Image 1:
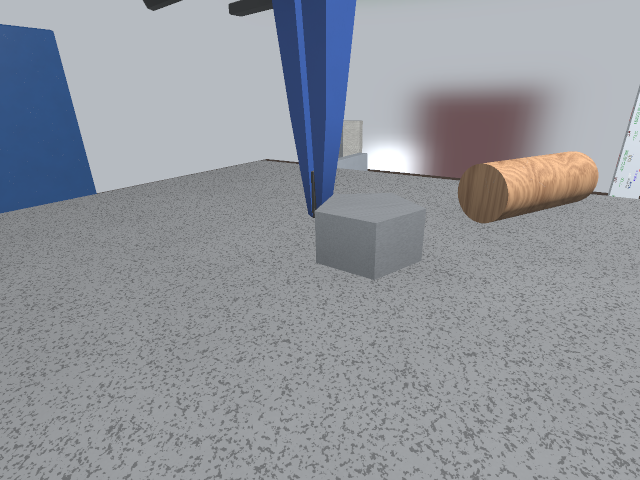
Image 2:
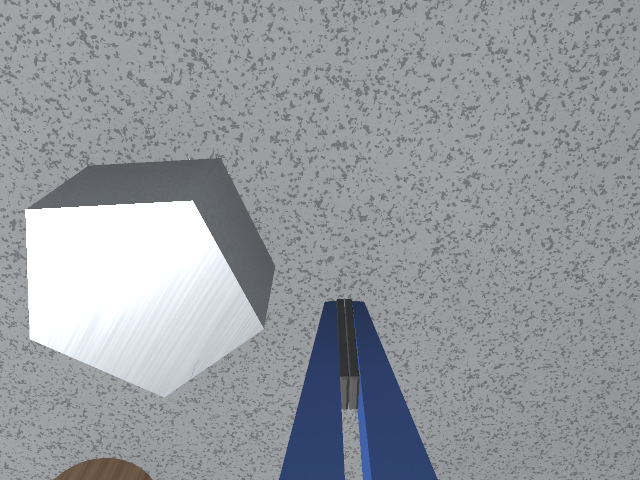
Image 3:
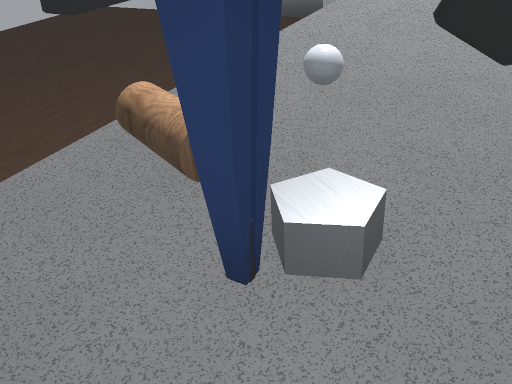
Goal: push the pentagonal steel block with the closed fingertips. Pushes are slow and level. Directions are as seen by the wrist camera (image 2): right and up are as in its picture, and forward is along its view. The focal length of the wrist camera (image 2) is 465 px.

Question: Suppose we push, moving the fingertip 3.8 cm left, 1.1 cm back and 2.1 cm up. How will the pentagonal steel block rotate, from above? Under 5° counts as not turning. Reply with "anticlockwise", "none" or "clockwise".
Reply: anticlockwise

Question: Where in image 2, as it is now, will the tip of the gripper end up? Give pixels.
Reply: [198, 236]

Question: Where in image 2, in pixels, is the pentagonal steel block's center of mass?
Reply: [156, 269]

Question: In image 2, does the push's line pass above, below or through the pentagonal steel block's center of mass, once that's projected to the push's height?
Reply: Above it
